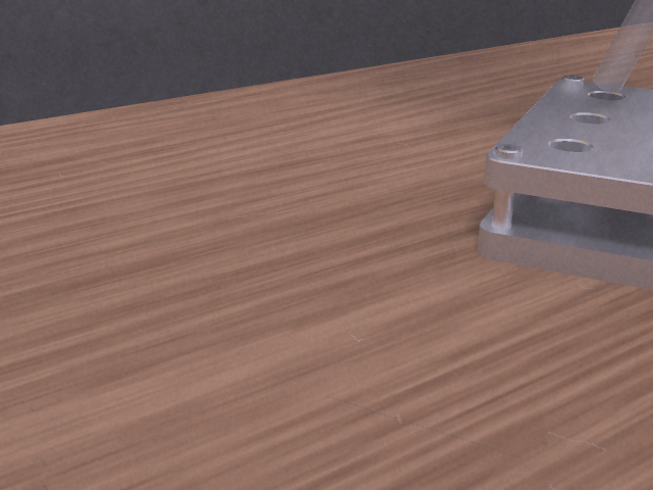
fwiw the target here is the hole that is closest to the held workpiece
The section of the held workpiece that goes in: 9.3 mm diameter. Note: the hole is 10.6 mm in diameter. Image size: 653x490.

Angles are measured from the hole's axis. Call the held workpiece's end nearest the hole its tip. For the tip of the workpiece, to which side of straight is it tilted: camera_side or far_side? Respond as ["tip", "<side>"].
["tip", "far_side"]
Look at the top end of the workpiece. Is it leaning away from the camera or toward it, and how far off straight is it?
Toward the camera, 11.5 degrees
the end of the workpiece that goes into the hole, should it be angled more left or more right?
right
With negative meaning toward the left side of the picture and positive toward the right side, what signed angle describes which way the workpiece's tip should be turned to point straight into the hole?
+20.3°
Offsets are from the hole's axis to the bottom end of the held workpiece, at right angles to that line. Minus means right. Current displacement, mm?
0.7 mm
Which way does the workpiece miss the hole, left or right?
left
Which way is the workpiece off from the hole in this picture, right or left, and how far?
Left, 0.7 mm
